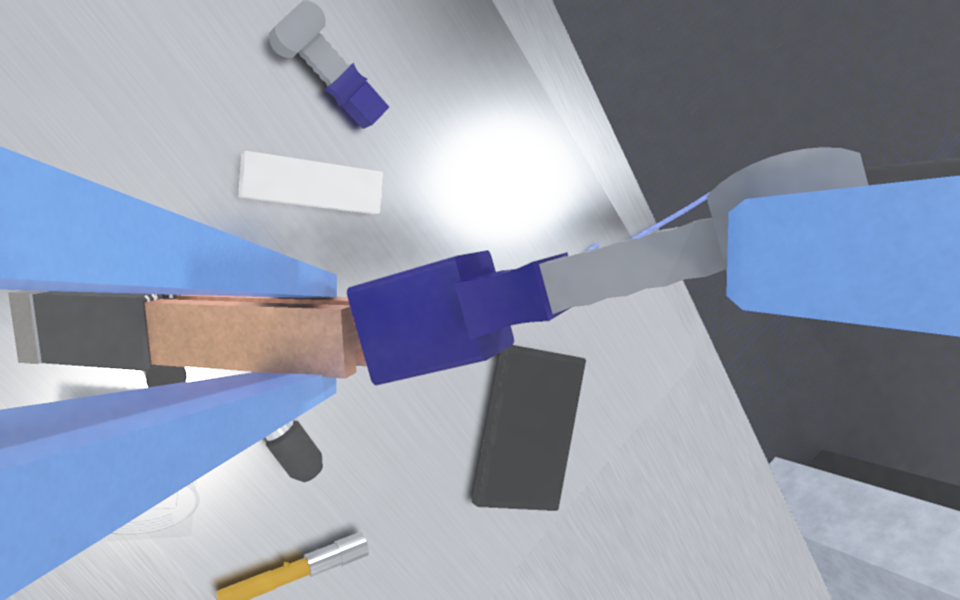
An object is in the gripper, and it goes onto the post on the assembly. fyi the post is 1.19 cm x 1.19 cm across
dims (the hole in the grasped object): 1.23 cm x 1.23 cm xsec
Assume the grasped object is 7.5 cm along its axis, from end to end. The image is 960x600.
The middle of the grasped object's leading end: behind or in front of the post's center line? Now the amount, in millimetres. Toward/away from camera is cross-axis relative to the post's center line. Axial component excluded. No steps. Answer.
In front, 0.4 mm
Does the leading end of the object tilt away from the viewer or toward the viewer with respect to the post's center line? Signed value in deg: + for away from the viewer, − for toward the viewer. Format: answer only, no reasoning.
+3
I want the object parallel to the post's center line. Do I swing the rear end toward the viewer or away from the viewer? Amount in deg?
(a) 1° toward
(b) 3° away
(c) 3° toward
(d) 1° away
b
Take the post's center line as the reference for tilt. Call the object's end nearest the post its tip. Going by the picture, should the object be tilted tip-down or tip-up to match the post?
tip-up
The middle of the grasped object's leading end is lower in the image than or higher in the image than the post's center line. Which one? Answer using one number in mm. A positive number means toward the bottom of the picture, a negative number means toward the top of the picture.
-1.4
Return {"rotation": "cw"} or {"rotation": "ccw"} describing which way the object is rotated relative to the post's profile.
{"rotation": "cw"}
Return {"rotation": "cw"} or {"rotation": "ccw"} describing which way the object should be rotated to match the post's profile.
{"rotation": "ccw"}
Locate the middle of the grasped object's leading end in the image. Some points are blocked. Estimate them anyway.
[381, 329]
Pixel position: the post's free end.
[360, 336]
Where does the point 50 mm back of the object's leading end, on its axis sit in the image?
[673, 253]
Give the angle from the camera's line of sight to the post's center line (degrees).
61°
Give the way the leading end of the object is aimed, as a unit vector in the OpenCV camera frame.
[-0.90, 0.24, 0.37]
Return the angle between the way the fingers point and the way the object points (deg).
15°
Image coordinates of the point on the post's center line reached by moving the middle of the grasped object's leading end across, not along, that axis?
[382, 337]
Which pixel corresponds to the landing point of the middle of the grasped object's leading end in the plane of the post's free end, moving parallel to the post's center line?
[359, 328]
